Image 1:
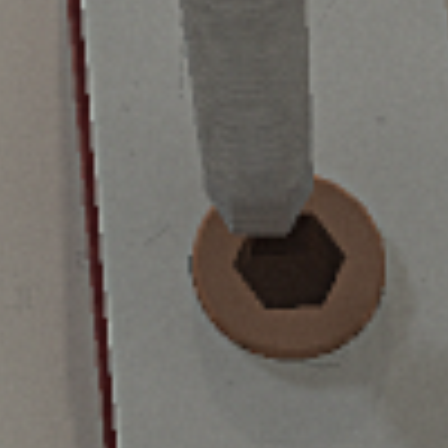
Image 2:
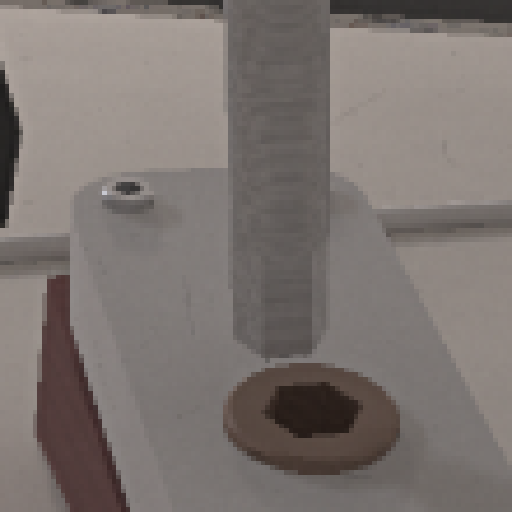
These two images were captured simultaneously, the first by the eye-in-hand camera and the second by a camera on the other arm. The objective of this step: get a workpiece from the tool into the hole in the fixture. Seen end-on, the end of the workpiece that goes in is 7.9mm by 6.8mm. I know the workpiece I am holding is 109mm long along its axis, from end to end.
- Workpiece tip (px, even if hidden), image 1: (259, 192)
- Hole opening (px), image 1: (289, 260)
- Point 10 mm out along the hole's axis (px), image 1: (297, 214)
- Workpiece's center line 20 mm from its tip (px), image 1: (251, 94)
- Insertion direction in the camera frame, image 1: [0.00, 0.45, 0.89]
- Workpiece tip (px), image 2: (280, 337)
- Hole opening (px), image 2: (312, 409)
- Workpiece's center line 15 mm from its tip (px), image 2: (279, 180)
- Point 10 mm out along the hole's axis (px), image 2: (321, 307)
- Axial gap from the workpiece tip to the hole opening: 5 mm
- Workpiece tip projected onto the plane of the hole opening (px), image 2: (277, 386)
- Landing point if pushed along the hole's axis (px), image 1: (256, 215)
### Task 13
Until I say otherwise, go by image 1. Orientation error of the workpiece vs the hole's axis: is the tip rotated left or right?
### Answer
Right
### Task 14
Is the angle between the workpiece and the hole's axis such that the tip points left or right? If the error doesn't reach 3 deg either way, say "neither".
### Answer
Right
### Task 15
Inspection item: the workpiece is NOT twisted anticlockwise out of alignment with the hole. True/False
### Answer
True
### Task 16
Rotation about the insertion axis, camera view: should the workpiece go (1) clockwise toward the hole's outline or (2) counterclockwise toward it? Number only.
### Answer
2
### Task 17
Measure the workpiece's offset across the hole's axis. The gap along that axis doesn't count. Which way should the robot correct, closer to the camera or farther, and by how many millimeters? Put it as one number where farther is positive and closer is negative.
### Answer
-3 mm
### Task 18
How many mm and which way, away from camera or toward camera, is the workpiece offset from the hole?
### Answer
3 mm away from the camera.
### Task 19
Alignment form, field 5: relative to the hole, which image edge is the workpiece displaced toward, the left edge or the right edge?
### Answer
Left edge
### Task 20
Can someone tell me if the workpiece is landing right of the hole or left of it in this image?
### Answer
It's landing left of it.
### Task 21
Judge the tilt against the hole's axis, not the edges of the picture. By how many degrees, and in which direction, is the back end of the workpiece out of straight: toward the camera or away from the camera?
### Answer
2°, toward the camera
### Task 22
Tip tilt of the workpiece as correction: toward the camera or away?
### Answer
As correction, the tip should be tilted 2° toward the camera.
